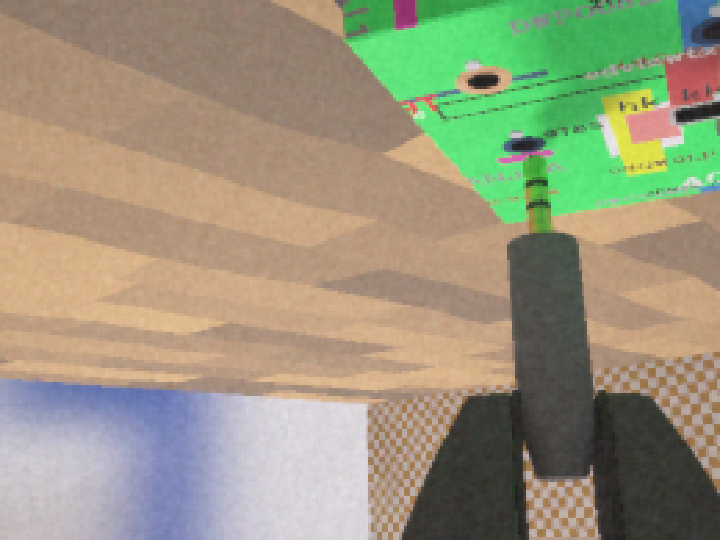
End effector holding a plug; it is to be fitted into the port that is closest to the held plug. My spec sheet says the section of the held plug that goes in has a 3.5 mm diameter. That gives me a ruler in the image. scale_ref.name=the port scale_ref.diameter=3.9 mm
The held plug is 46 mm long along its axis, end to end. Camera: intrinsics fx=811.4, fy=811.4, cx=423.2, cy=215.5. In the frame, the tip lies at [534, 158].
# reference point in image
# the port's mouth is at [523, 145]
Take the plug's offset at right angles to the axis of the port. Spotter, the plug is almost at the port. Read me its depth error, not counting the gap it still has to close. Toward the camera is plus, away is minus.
-2 mm
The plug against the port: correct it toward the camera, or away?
toward the camera
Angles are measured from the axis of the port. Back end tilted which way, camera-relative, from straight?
Toward the camera.
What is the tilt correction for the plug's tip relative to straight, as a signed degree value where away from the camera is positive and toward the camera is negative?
-5°
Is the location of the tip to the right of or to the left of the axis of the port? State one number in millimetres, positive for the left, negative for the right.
-1
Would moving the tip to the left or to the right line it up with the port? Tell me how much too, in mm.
left, 1 mm
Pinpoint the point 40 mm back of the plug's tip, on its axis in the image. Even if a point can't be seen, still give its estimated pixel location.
[558, 430]
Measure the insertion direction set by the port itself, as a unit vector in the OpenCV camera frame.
[-0.05, -0.94, 0.33]
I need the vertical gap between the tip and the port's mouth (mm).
2 mm
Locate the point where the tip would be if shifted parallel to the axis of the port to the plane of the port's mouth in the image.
[533, 148]
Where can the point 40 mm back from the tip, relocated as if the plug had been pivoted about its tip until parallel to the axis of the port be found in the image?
[562, 432]
